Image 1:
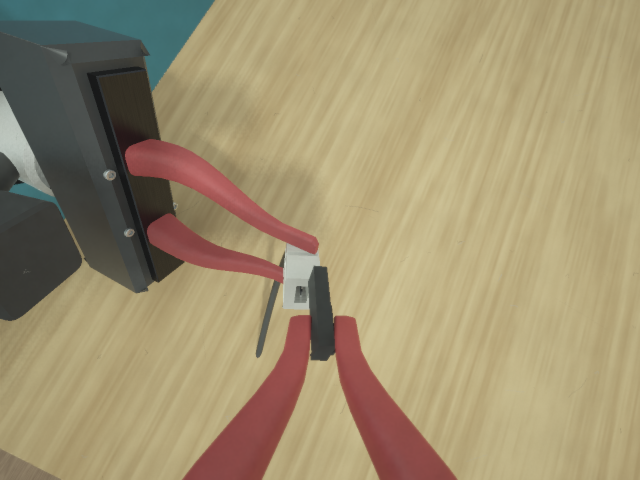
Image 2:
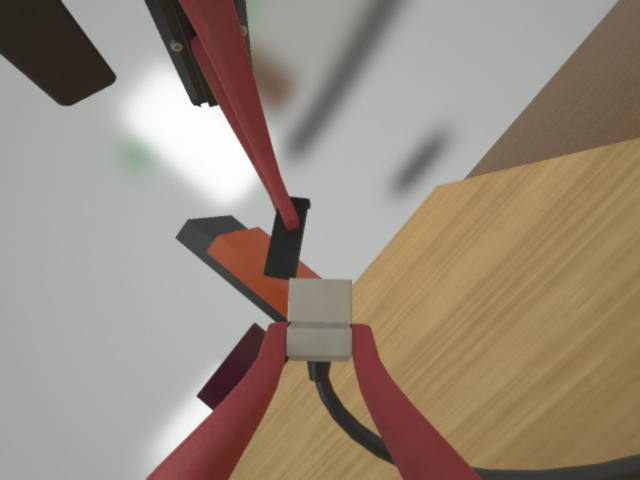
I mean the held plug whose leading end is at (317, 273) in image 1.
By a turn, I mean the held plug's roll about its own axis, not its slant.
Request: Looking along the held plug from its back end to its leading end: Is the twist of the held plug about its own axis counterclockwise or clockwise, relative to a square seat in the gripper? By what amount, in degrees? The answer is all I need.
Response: Clockwise, 13.2 deg
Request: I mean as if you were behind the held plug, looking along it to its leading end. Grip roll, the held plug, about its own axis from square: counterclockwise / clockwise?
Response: Clockwise
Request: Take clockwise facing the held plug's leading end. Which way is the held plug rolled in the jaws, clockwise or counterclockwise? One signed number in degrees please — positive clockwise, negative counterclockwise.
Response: -13.2
